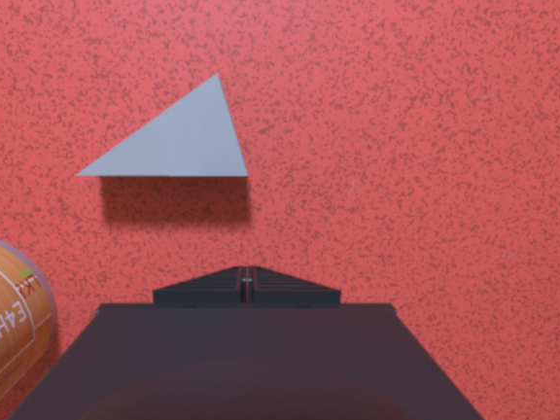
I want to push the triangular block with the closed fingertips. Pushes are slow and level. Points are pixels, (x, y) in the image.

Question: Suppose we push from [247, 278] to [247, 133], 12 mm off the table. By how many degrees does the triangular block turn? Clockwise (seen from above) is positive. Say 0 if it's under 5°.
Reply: -40
